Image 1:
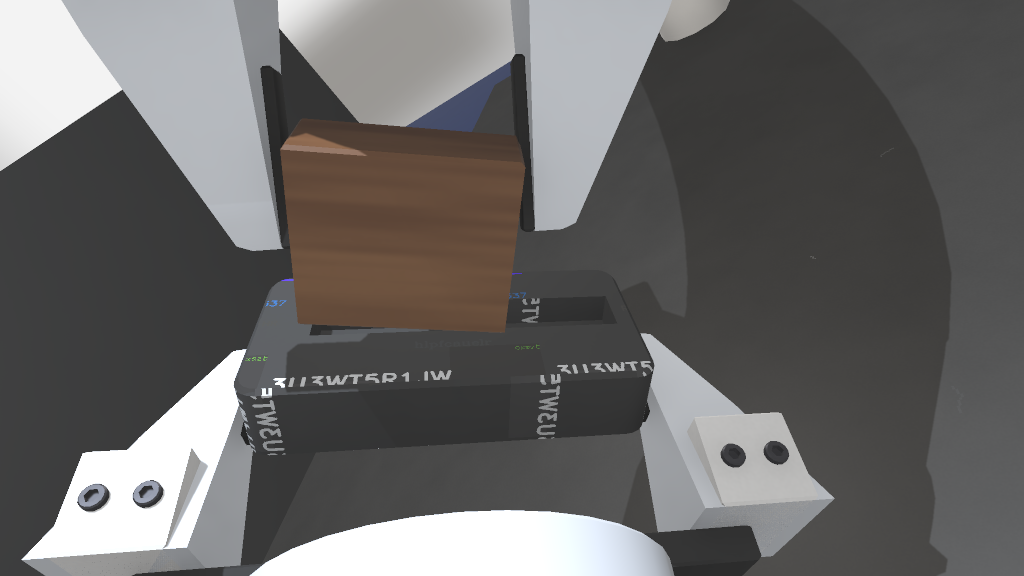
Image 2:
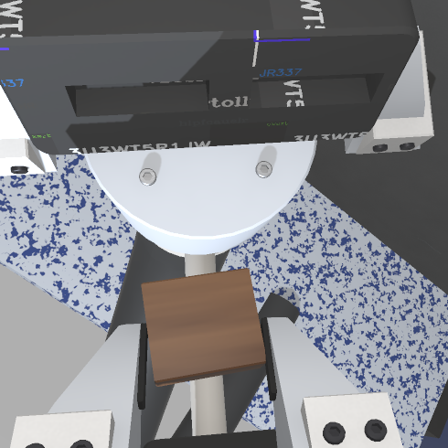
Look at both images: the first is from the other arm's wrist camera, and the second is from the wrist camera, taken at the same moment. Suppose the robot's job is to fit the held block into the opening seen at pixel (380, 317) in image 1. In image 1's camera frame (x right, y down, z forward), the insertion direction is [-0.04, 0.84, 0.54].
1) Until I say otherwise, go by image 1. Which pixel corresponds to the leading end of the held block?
(406, 309)
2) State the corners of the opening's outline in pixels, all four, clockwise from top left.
(317, 305), (445, 301), (446, 330), (309, 335)
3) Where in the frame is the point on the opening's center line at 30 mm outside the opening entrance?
(367, 183)
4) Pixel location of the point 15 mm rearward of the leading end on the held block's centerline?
(407, 209)
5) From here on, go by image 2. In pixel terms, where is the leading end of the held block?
(195, 280)
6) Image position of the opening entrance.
(141, 99)
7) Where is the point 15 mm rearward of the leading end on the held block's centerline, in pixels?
(204, 338)
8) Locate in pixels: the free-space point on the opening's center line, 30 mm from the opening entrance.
(150, 238)
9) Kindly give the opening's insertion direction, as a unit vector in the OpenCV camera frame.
[-0.13, -0.95, 0.30]
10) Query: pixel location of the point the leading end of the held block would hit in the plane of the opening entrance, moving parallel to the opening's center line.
(185, 180)
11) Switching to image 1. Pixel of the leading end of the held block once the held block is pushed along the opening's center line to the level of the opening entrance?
(415, 451)
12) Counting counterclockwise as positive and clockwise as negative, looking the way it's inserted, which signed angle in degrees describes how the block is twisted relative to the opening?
-3°
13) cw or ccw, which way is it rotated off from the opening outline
cw
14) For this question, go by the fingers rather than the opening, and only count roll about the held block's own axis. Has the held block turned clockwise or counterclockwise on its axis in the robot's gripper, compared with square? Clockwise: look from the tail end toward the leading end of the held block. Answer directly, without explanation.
Clockwise
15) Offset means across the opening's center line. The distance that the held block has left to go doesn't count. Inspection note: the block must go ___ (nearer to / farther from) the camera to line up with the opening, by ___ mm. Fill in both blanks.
Farther from, 37.7 mm
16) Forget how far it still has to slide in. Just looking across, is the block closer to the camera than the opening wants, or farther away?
closer
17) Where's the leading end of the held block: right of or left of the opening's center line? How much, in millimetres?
4.2 mm right
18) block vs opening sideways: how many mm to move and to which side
4.2 mm, left
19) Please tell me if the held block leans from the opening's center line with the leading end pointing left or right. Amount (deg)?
4° left
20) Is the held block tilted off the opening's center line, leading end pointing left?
Yes
